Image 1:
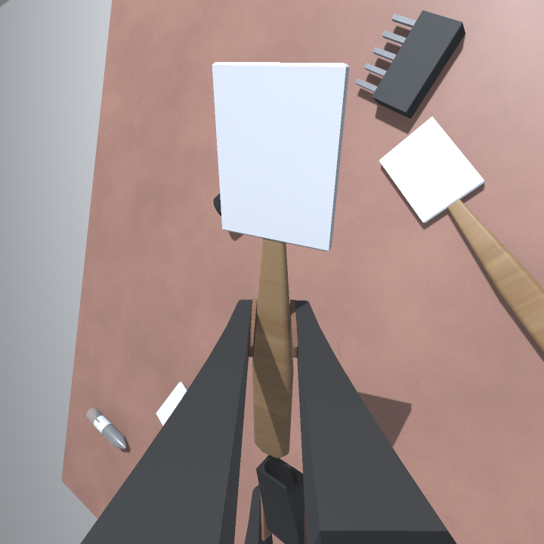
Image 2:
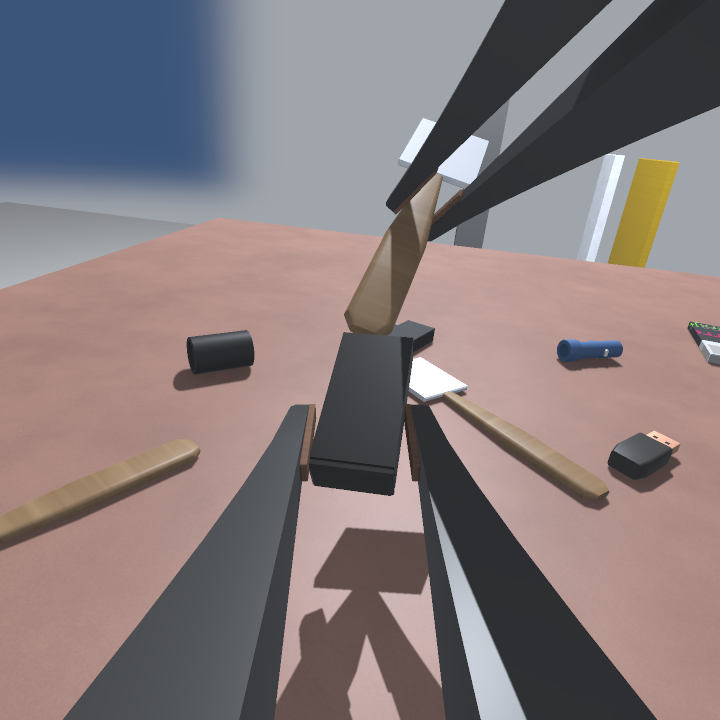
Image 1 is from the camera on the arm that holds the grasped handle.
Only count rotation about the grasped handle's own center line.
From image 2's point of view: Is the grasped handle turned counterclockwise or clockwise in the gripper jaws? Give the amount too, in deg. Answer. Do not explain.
25 deg counterclockwise
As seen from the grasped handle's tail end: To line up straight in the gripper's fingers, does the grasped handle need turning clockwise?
no
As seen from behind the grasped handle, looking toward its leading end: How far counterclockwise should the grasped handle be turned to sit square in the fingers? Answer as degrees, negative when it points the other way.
25
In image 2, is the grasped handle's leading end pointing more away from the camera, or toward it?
toward
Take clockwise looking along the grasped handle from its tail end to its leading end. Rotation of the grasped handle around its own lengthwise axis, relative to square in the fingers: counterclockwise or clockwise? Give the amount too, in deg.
25 deg clockwise
